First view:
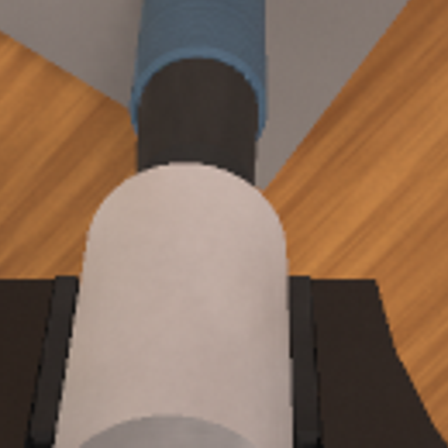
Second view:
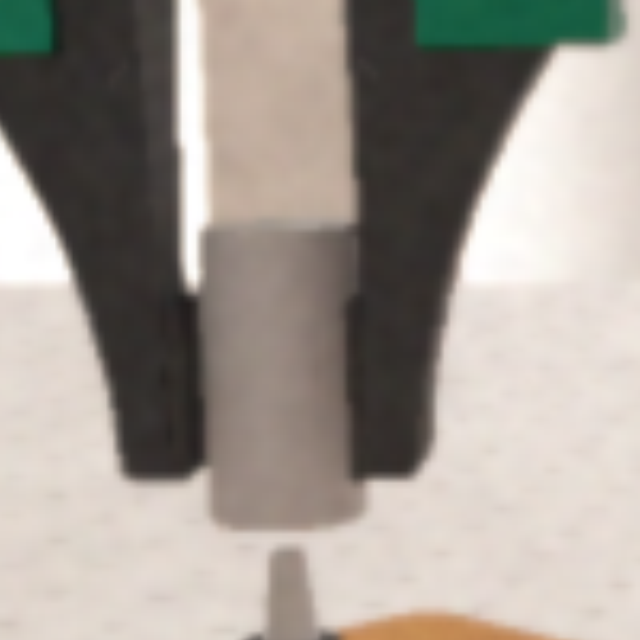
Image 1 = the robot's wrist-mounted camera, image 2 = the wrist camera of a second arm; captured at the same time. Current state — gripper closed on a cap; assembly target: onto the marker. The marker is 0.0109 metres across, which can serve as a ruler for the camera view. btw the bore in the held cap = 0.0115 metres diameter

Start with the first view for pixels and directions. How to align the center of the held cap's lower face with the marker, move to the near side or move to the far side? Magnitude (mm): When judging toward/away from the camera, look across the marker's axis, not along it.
Far side, 2.5 mm
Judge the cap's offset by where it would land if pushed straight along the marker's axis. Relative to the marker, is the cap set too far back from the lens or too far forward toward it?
Too far forward toward the lens, 2.5 mm.
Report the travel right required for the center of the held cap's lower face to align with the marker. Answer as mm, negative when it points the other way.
0.4
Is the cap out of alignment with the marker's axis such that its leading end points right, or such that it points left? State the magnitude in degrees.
0 degrees
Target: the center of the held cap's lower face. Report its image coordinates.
(186, 251)
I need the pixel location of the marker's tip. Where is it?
(191, 259)
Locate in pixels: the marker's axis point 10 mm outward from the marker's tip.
(186, 341)
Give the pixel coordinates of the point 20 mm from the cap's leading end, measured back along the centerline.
(175, 430)
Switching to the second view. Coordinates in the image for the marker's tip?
(287, 550)
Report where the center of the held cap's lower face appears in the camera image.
(289, 516)
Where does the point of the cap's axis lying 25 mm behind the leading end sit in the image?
(277, 260)
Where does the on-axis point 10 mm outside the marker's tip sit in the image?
(283, 448)
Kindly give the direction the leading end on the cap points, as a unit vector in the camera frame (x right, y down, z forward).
[0.02, 0.99, 0.14]
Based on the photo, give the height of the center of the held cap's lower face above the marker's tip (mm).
2.8 mm
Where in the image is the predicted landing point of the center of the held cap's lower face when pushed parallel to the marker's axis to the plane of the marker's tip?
(290, 544)
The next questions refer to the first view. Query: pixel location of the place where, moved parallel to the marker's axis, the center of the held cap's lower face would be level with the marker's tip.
(187, 230)
